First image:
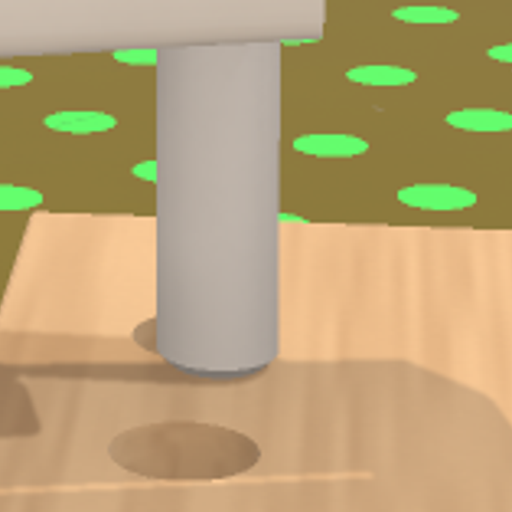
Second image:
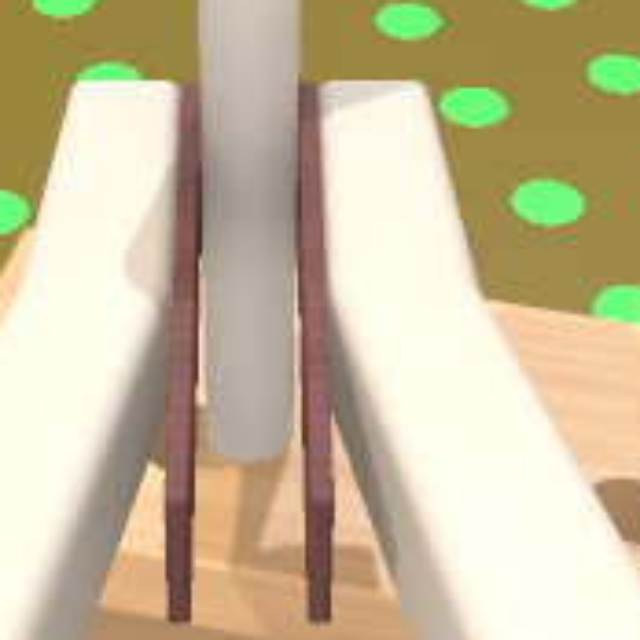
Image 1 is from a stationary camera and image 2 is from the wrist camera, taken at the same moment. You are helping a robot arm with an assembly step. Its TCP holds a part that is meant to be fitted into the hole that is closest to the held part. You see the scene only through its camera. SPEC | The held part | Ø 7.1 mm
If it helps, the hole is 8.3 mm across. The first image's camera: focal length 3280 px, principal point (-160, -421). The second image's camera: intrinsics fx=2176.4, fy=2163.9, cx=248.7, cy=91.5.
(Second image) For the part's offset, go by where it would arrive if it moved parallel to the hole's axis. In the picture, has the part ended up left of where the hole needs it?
No
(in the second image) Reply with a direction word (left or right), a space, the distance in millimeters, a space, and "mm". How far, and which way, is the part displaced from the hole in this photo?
right 5 mm
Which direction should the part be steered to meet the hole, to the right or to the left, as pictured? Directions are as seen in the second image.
It should be steered to the left.
